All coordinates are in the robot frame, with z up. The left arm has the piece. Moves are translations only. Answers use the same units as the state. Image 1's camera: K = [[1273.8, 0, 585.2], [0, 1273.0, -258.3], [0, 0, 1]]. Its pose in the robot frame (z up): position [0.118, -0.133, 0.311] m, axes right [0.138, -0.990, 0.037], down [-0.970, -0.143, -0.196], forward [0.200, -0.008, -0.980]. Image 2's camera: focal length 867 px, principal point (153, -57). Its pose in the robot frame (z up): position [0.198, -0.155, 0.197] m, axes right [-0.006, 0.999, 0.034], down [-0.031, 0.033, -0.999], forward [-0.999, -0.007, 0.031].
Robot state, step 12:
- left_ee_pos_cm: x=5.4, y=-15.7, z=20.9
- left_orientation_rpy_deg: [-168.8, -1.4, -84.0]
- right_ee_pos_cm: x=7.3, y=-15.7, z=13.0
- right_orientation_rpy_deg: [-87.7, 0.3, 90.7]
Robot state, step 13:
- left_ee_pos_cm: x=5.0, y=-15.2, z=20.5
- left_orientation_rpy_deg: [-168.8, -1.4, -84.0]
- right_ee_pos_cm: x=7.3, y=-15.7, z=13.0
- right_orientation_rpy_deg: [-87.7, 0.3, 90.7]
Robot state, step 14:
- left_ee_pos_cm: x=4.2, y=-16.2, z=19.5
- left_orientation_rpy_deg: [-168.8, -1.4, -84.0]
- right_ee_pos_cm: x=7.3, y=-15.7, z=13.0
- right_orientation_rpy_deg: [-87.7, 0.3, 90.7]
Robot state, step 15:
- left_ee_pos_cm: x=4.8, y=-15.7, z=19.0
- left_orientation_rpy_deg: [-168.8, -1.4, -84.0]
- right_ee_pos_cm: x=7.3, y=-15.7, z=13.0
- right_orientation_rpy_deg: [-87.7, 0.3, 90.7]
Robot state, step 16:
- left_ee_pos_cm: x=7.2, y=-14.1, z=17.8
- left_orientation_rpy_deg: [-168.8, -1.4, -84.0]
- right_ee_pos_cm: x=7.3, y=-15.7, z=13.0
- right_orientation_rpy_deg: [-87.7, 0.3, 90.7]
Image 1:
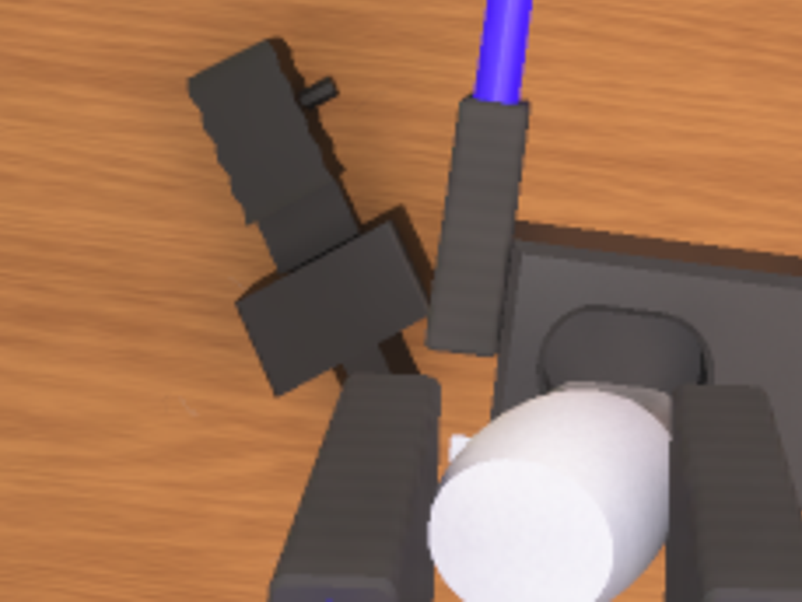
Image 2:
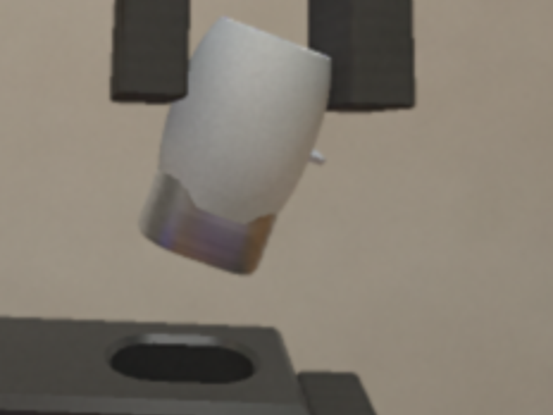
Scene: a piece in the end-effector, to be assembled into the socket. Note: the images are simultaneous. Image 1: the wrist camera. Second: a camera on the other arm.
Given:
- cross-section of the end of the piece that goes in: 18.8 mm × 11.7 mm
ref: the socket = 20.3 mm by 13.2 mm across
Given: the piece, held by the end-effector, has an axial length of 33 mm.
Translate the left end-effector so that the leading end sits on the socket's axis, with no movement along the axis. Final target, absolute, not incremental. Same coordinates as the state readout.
x=7.5, y=-14.2, z=17.8

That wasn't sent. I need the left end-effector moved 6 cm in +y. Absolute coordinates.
x=7.2, y=-8.1, z=17.8
